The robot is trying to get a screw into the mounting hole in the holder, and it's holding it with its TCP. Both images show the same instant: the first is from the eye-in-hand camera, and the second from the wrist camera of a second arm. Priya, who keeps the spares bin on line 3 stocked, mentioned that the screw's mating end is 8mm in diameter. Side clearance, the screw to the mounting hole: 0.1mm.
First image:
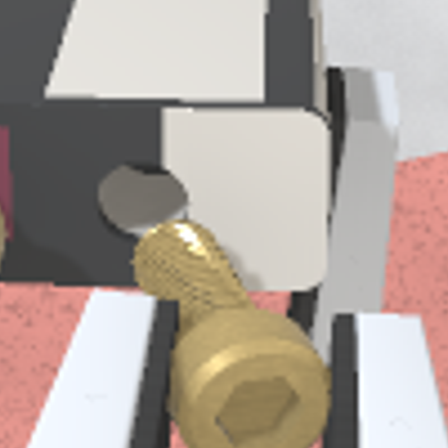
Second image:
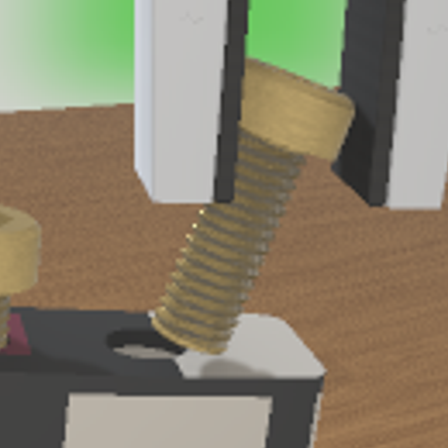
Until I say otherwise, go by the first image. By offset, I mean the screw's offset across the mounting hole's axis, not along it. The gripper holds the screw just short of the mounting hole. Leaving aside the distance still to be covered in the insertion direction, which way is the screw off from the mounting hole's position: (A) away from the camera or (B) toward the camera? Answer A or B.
A
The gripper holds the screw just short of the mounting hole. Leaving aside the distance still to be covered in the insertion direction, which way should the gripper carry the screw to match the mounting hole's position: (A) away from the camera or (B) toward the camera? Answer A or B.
B
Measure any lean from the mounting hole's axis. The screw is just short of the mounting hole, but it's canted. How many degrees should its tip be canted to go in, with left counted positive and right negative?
-17°
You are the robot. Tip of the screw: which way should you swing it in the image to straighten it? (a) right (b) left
a
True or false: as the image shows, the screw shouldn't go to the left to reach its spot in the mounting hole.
False
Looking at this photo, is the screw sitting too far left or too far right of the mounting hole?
It's sitting too far right.
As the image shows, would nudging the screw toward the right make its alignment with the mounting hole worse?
Yes
